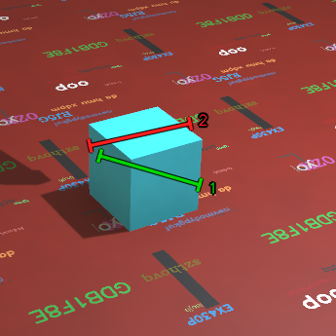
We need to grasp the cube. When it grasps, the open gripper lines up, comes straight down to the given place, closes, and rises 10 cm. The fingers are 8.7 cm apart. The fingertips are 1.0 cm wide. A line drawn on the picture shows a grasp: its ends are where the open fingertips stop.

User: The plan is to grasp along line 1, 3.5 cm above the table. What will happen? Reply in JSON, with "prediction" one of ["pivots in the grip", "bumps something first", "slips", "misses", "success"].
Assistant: {"prediction": "bumps something first"}
